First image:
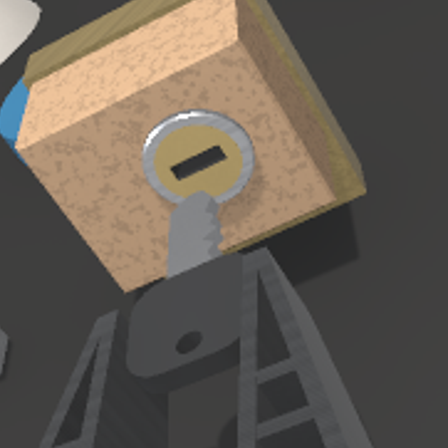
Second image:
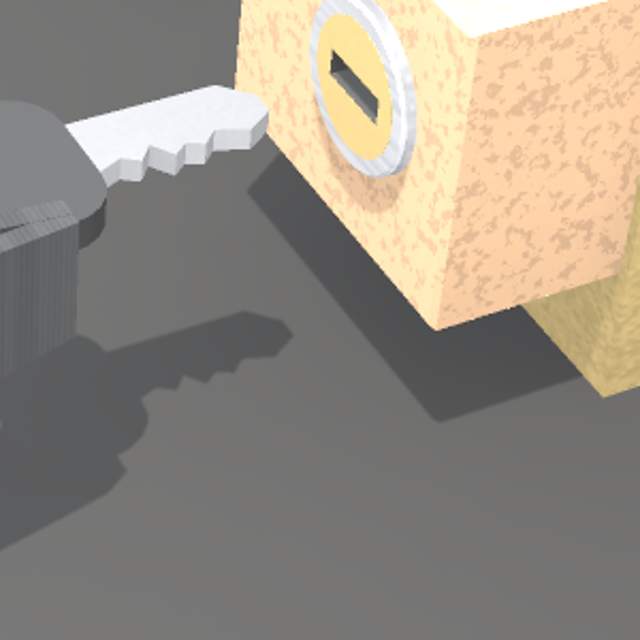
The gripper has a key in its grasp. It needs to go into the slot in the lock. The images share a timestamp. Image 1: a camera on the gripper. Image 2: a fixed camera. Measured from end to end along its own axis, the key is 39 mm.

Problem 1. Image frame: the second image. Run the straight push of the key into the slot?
Yes. It's lined up and straight, so push it straight in.
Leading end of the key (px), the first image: [198, 199]
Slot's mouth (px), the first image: [198, 162]
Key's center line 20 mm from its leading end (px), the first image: [197, 278]
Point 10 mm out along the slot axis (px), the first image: [197, 197]
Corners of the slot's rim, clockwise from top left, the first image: [168, 167], [218, 144], [227, 158], [178, 181]
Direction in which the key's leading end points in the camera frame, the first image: [0.05, -0.53, 0.85]
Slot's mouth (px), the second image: [354, 87]
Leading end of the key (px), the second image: [262, 113]
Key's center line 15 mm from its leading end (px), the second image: [124, 150]
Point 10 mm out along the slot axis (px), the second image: [265, 111]
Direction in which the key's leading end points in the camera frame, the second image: [0.88, -0.29, 0.37]
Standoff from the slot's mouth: 10.4 mm
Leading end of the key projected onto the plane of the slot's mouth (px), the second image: [354, 87]
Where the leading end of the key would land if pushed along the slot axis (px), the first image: [198, 163]
